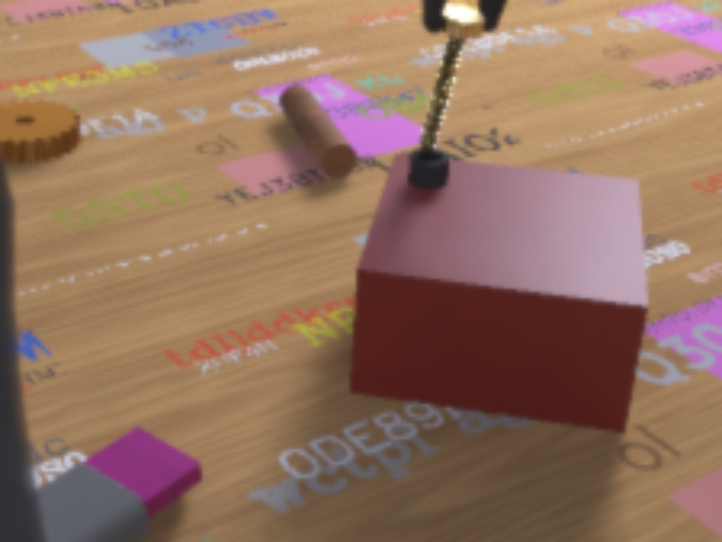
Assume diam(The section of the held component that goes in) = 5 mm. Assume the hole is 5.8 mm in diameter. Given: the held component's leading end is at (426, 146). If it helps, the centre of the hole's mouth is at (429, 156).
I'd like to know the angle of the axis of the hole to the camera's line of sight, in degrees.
66

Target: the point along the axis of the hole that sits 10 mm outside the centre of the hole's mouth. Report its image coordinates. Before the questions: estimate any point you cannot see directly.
(432, 122)

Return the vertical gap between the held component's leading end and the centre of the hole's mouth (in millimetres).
1

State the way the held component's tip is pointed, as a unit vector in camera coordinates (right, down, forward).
[-0.19, 0.86, 0.47]

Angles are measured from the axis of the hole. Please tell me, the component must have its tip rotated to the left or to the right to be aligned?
To the right.

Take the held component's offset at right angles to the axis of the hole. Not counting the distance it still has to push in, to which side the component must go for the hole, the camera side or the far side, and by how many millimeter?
To the camera side, 5 mm.

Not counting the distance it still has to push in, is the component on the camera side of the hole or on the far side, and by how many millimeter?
On the far side, 5 mm.

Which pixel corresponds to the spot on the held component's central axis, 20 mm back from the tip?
(444, 81)

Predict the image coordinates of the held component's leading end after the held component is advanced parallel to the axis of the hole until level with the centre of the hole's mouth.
(426, 148)

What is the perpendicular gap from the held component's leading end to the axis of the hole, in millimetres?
5
